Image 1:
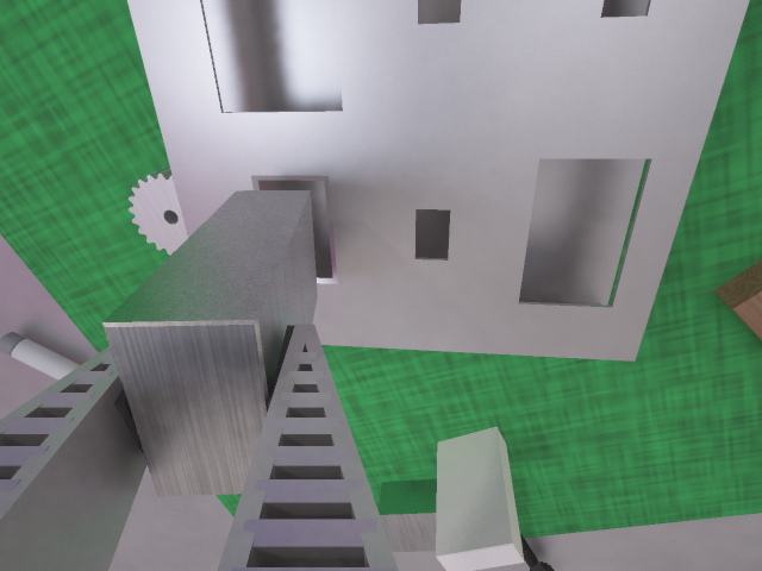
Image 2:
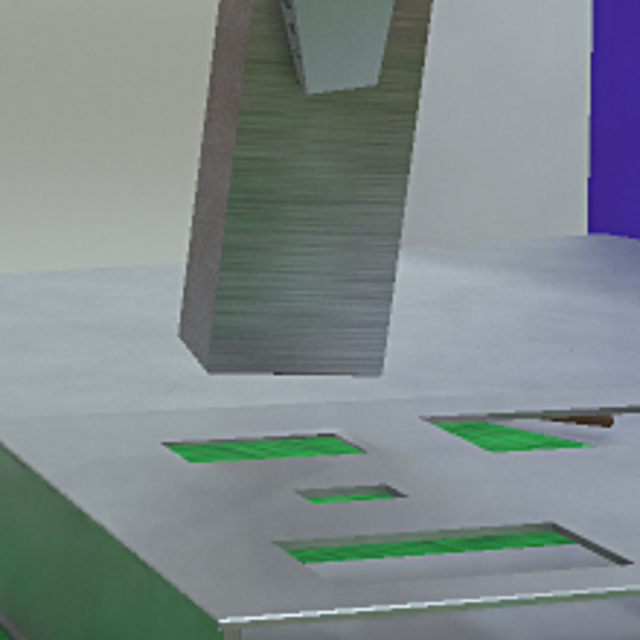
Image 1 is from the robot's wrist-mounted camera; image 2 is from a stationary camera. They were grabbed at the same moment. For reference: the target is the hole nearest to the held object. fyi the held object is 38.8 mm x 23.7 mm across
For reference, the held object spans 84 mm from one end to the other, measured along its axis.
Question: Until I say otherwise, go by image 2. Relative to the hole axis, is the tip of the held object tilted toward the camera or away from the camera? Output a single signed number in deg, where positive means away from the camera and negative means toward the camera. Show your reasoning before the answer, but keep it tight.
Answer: If it were straight, the held object would be seen about 81° from end-on
It's seen about 73° from end-on
Its back end leans 81 - 73 = 8° toward the camera, so its tip points away from the camera
Final answer: 8
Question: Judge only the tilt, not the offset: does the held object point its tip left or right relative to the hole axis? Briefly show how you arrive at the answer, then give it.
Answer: Tip at (279, 357)
50 mm back along its center line: (308, 130)
If it were straight, that would be at (284, 124)
The difference has a component of 24.1 px right
At about 4.71 px/mm, that's 24.1 / 4.71 = 5.1 mm
Its back end leans asin(5.1 / 50) = 6° that way, so its tip points left
Final answer: Left
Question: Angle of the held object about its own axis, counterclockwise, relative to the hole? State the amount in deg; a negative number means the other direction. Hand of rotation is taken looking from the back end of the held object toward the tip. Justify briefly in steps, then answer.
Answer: Across its tip, its midline runs from (194, 355) to (362, 359)
Matched to the hole, that would run from (194, 356) to (361, 358)
So it's rolled about 2° clockwise
Final answer: -2
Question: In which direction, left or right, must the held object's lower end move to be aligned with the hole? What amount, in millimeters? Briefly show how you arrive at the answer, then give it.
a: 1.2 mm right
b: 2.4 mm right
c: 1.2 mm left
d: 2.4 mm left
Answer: Tip at (279, 357), hole at (266, 444)
Gap along the axis ≈ 18.5 mm
Pushed straight in, it lands at (277, 443)
Its miss has a component of 11.0 px right
Scale that way ≈ 4.68 px/mm
Offset = 11.0 / 4.68 = 2.4 mm
Final answer: d
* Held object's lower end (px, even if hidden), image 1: (279, 246)
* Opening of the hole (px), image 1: (296, 232)
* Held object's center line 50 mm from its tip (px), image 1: (246, 320)
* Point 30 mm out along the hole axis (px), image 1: (270, 267)
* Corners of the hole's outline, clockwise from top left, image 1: (257, 180), (323, 181), (332, 279), (273, 277)
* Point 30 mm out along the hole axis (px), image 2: (269, 304)
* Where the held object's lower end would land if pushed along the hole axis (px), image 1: (295, 226)
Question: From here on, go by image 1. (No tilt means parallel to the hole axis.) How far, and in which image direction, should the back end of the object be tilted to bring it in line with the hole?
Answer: 10° to the left
